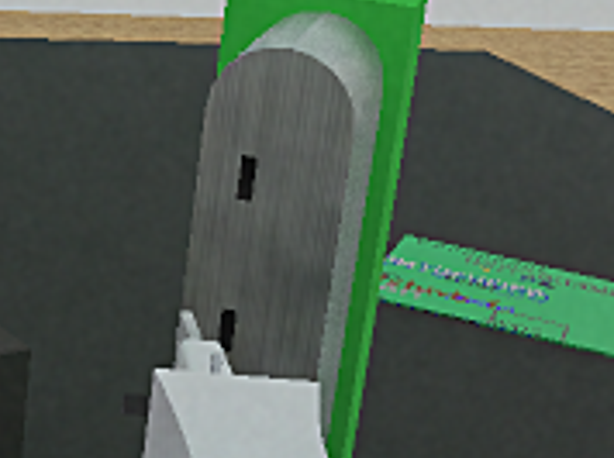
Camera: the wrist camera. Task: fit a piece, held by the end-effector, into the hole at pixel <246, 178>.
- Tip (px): (183, 333)
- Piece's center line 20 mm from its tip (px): (200, 382)
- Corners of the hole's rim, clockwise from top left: (242, 155), (257, 157), (251, 202), (236, 199)
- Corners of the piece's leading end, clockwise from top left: (180, 310), (191, 311), (185, 355), (174, 354)
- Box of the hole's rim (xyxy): [236, 155, 257, 202]
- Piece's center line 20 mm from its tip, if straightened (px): (136, 399)

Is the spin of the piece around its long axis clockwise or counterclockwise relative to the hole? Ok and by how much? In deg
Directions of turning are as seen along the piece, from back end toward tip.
0°

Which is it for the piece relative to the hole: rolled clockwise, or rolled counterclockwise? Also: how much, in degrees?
0°

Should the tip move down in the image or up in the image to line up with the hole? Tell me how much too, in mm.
11.5 mm up

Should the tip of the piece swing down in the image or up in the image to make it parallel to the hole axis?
Up

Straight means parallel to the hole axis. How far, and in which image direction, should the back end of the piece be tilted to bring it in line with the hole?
20° to the left

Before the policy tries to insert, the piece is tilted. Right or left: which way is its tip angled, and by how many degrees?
Left, 20 degrees
